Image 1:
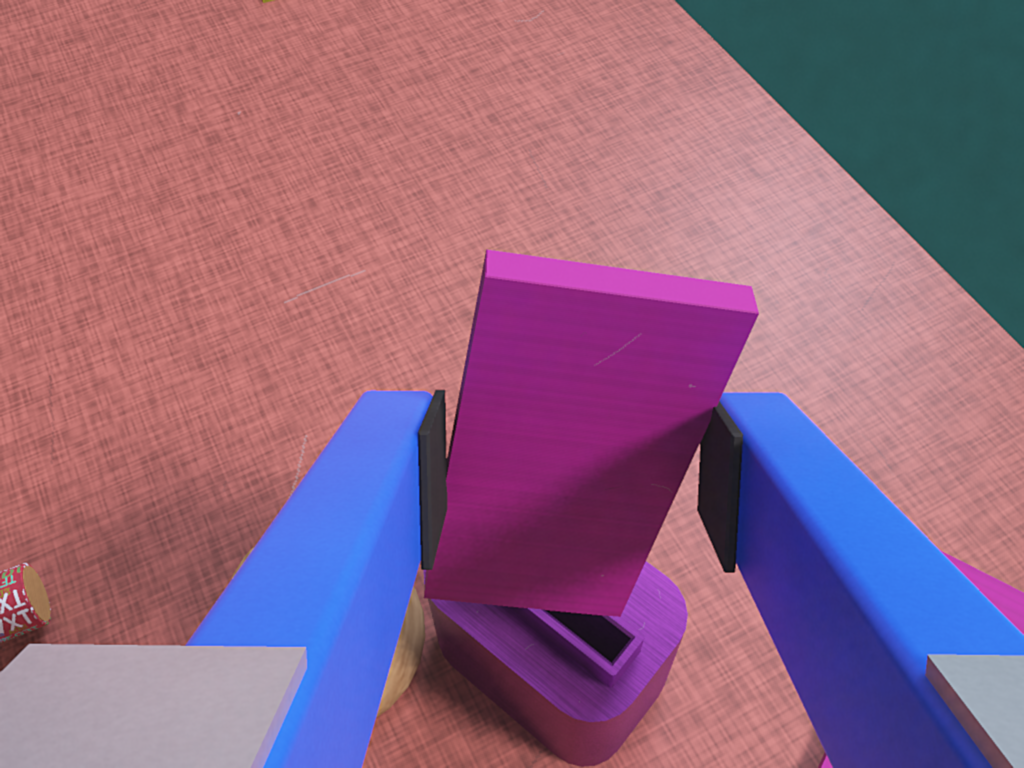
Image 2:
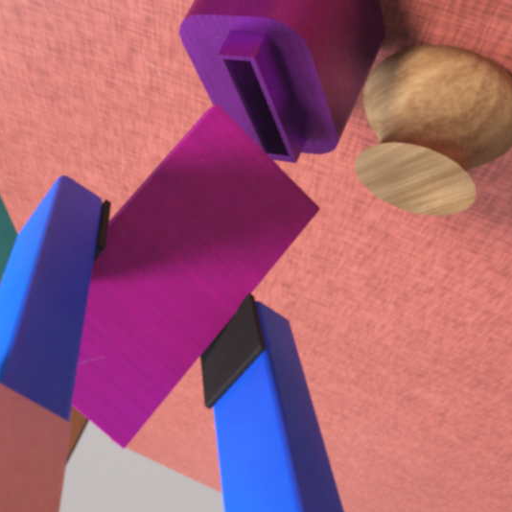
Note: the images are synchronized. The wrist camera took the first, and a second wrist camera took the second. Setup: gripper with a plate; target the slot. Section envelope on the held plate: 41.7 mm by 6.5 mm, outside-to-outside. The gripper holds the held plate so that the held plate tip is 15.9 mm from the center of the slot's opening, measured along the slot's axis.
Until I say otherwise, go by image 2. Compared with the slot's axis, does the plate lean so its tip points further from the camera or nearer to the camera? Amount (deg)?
Nearer, 8°
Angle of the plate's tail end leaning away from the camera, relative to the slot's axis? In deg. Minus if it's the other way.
8
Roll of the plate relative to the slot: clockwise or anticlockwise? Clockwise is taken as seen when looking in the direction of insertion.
Anticlockwise
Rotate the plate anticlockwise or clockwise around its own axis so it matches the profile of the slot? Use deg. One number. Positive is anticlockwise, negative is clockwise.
-39
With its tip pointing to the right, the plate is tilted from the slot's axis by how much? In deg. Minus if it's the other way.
14
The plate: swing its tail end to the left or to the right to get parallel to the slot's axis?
Right
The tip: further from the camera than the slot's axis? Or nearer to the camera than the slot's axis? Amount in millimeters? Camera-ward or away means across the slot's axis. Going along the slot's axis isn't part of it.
Nearer, 5 mm
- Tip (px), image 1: x=522, y=594
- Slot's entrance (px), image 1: x=547, y=591
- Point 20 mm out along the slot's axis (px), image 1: x=548, y=555
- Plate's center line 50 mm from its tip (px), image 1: x=572, y=438
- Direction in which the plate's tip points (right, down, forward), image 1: [-0.17, 0.70, 0.70]
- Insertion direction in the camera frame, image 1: [0.02, 0.55, 0.84]
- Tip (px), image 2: x=265, y=158
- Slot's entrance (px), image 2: x=259, y=112
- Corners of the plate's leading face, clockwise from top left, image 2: x=208, y=108, x=217, y=103, x=320, y=208, x=310, y=209
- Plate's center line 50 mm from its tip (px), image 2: x=151, y=292
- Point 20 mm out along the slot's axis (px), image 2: x=232, y=166
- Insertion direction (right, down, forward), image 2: [0.43, -0.84, 0.35]
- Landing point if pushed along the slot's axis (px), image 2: x=286, y=114
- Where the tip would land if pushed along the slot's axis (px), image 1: x=523, y=621
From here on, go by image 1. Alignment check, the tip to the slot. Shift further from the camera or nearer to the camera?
Further
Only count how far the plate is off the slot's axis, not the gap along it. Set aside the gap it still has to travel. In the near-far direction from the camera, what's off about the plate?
It's too near the camera.
